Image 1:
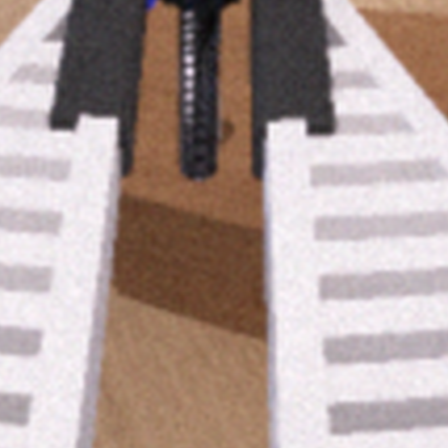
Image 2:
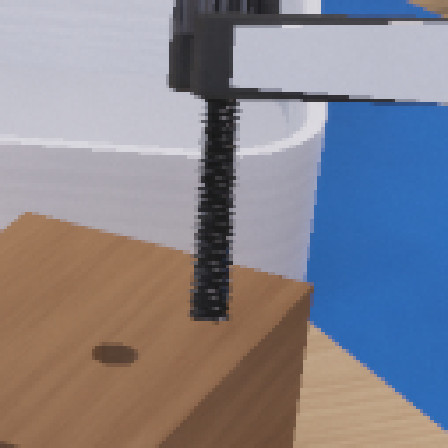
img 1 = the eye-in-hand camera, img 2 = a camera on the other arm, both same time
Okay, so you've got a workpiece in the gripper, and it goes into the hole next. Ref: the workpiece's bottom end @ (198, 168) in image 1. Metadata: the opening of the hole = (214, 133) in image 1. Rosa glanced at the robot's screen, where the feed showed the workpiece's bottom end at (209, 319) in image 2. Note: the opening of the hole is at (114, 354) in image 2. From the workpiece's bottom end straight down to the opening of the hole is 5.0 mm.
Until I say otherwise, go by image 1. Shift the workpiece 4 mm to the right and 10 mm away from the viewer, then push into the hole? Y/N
No. Swing the workpiece's tail end 18° to the left and 8° away from the viewer, pivoting on its bottom. Then make that move, and slide it straight in.
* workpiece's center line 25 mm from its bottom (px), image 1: (199, 29)
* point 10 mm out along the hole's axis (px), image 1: (189, 86)
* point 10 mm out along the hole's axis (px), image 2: (121, 278)
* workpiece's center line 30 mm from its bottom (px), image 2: (224, 59)
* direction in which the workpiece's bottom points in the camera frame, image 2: [-0.02, 0.99, 0.17]
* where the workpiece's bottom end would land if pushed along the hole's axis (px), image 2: (205, 357)
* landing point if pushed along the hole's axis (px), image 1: (211, 191)
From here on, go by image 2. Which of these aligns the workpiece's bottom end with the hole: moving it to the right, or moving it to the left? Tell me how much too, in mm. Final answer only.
left, 10 mm
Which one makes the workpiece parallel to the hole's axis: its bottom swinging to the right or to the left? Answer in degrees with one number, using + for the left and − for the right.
2
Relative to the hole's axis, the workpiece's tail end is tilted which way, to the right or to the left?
left
